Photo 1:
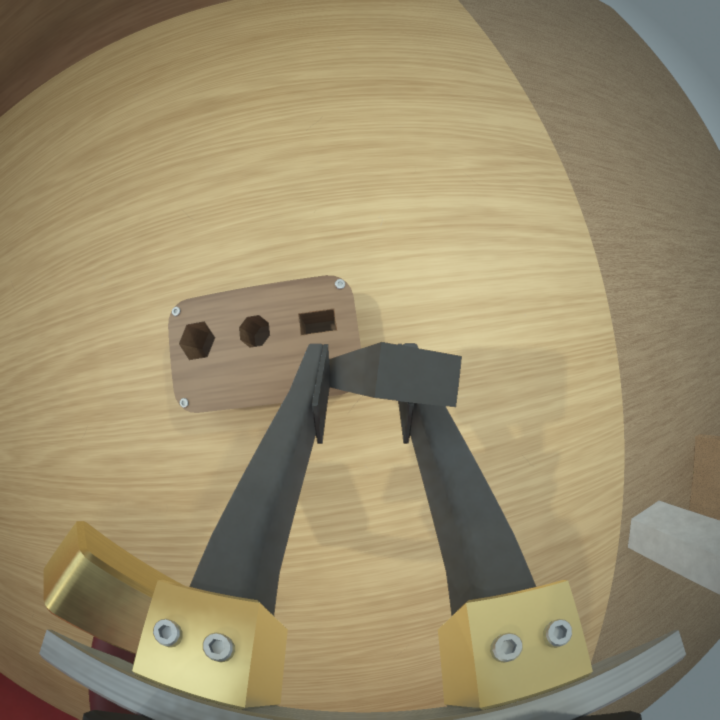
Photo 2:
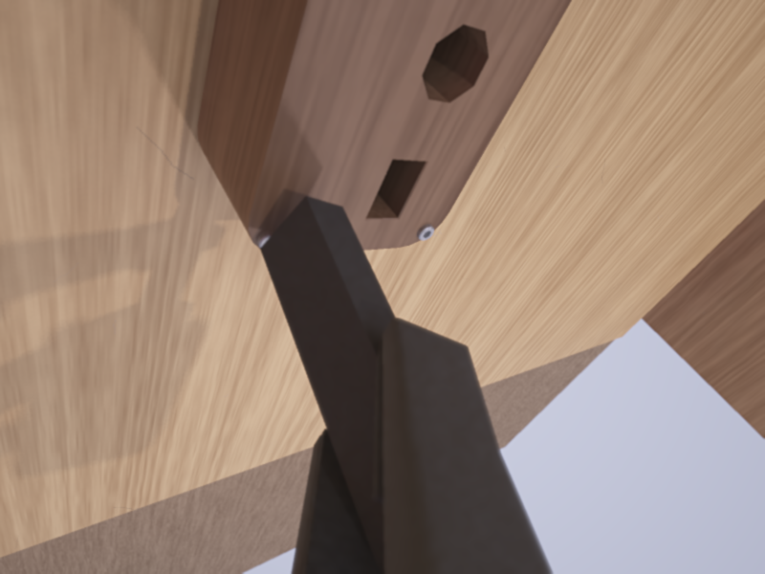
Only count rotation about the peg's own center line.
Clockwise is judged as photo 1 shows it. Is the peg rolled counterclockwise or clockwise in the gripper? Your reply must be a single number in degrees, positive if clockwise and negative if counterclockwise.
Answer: 8
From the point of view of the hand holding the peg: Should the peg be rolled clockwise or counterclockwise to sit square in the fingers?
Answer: counterclockwise
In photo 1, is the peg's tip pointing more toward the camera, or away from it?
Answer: away
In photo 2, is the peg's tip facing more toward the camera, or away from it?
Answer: away
